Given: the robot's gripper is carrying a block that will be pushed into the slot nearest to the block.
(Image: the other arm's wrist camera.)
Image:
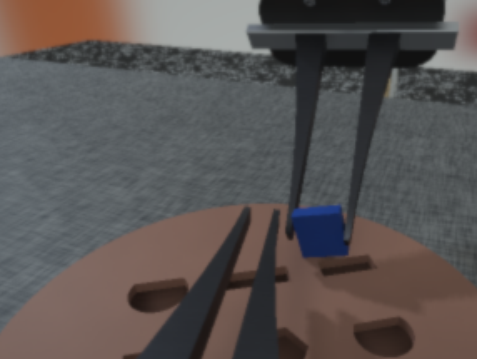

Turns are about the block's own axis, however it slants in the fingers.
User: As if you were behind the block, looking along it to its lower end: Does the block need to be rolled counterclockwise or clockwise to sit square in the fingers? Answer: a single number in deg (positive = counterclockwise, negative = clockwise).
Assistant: 0
